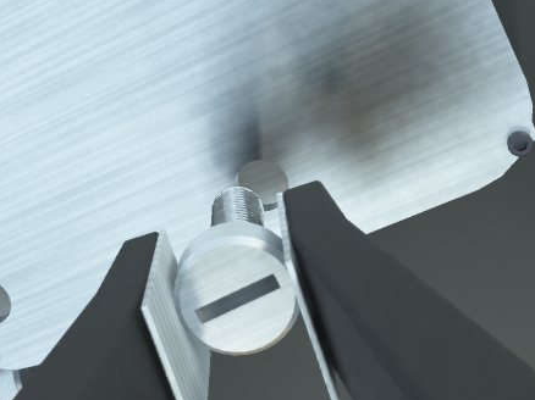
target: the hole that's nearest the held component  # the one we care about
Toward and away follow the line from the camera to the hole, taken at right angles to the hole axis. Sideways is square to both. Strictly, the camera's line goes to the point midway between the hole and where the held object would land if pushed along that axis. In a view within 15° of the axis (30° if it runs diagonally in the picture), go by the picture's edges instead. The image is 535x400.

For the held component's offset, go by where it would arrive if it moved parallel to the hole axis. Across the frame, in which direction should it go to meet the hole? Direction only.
right
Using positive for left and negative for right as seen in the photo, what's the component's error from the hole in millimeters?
+2.3 mm
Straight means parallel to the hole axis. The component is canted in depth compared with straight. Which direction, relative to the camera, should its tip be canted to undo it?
Toward the camera
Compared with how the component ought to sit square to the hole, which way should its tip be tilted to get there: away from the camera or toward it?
Toward it
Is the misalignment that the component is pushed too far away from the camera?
Yes
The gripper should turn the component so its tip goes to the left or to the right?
So the tip goes to the right.
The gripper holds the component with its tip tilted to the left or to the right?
The tip is tilted to the left.
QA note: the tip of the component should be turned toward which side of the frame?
Right
